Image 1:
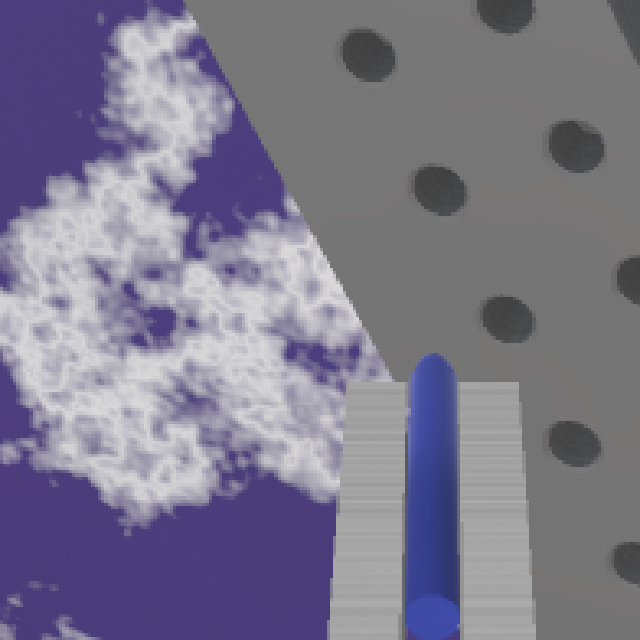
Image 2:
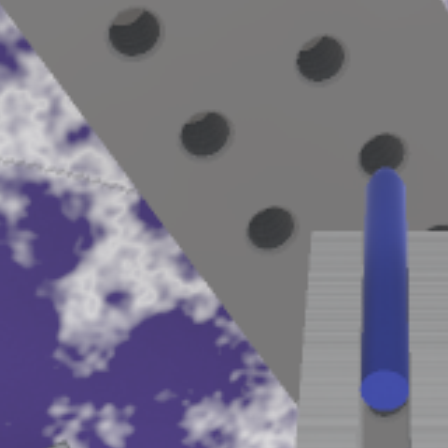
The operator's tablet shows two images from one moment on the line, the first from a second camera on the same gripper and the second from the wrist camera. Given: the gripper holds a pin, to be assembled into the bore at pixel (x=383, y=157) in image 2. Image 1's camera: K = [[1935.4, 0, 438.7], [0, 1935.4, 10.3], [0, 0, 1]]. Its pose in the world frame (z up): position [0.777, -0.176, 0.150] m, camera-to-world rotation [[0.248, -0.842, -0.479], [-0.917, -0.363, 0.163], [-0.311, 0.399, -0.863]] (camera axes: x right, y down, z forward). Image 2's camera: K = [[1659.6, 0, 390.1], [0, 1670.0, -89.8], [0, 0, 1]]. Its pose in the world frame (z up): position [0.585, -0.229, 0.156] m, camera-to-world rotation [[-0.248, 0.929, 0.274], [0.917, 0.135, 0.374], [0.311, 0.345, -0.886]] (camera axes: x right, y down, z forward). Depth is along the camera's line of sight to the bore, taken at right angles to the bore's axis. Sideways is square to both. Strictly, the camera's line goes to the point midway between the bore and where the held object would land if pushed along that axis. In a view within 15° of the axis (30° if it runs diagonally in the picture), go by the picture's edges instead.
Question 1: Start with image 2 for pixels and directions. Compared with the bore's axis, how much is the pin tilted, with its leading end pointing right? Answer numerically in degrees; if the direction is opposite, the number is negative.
+17

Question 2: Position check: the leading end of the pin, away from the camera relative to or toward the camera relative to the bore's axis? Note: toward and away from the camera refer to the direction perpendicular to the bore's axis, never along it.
toward

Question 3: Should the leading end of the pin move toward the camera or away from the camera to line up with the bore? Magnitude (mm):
9.5 mm away

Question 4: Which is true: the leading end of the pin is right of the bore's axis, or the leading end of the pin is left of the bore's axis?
left
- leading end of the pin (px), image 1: (433,365)
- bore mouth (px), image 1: (437,193)
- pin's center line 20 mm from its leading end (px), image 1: (433,497)
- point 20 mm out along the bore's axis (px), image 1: (370,297)
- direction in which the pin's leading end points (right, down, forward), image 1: [0.00, -0.39, 0.92]
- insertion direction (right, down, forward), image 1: [0.31, -0.40, 0.86]
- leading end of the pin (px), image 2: (385,177)
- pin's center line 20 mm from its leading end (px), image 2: (385,289)
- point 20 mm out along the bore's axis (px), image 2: (439,244)
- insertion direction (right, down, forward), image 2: [-0.31, -0.34, 0.89]
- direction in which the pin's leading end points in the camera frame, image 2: [0.00, -0.39, 0.92]
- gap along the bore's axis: 17.5 mm
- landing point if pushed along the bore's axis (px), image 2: (339,105)
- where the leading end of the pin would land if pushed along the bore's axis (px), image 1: (487,269)

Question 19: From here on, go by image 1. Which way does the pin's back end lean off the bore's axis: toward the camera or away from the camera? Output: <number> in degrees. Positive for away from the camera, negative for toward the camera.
-10

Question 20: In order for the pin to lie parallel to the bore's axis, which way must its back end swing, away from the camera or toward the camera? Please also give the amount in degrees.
10° away

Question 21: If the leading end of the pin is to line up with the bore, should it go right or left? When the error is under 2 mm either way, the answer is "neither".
left

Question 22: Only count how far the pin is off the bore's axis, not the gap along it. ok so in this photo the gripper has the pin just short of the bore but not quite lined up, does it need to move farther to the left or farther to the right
farther to the left
